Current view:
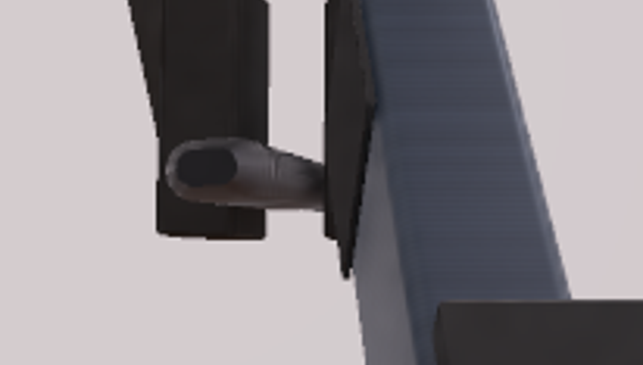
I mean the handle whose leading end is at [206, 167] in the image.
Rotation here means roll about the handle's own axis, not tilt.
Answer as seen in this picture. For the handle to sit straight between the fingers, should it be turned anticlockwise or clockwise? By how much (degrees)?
4° clockwise

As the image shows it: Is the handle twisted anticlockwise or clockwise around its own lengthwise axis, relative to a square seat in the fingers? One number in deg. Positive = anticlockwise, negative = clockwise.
4
